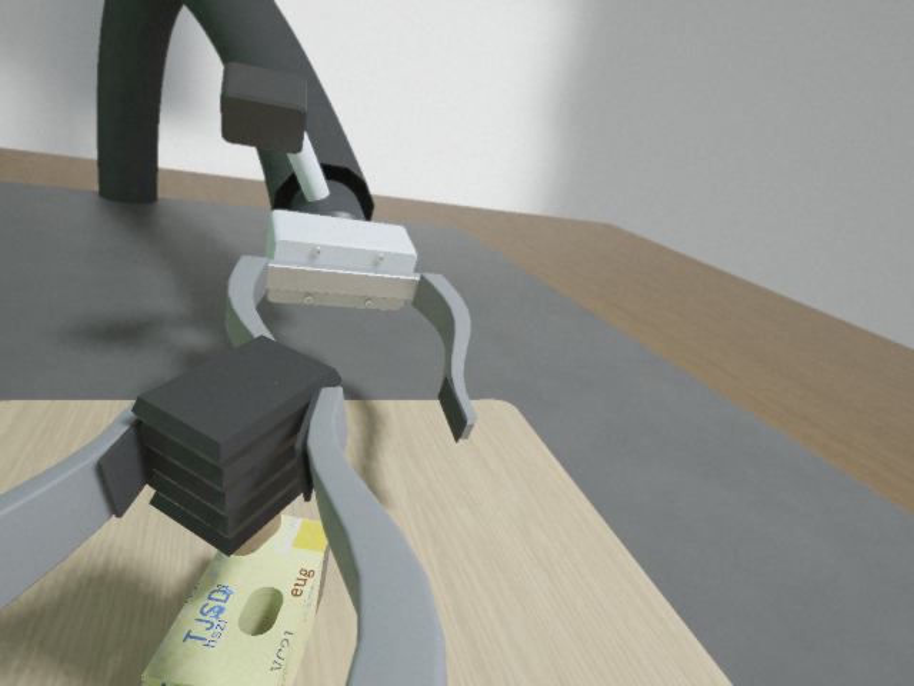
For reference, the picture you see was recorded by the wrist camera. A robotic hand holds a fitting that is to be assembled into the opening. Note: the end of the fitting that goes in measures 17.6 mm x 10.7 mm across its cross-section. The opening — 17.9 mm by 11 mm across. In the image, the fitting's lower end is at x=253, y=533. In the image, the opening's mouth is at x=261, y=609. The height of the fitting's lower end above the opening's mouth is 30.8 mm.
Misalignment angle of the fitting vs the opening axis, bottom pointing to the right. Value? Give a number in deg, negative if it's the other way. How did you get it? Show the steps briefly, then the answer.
Bottom at x=253, y=533
50 mm back along its center line: x=245, y=392
If it were straight, that would be at x=264, y=382
The difference has a component of 18.3 px to the left
At about 4.32 px/mm, that's 18.3 / 4.32 = 4.2 mm
Its top leans asin(4.2 / 50) = 5° that way, so its bottom points to the right
Answer: 5
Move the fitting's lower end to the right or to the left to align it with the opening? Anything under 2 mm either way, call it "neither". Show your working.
Bottom at x=253, y=533, opening at x=261, y=609
Gap along the axis ≈ 30.8 mm
Pushed straight in, it lands at x=247, y=608
Its miss has a component of 14.0 px to the left
Scale that way ≈ 3.43 px/mm
Offset = 14.0 / 3.43 = 4.1 mm
Answer: Right
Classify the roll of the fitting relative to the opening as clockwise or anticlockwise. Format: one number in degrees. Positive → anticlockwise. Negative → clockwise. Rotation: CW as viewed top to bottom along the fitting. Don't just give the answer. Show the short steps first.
Across its bottom, its midline runs from x=230, y=553 to x=274, y=514
Matched to the opening, that would run from x=241, y=557 to x=264, y=511
So it's rolled about 24° clockwise
Answer: -24
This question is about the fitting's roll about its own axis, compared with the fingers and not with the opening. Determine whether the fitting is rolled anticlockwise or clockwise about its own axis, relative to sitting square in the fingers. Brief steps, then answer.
Across its bottom, its midline runs from x=230, y=553 to x=274, y=514
Square in the fingers, that would run from x=246, y=557 to x=259, y=510
So it's rolled about 33° clockwise
Answer: Clockwise
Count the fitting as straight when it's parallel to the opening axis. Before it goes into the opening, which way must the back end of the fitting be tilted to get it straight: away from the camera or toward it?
The back end must be tilted 6° away from the camera.
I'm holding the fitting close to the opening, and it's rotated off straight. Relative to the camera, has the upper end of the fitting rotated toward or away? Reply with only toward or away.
toward
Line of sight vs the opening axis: 39°
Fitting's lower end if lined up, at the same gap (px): x=268, y=534
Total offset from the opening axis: 4.2 mm
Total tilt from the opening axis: 7°
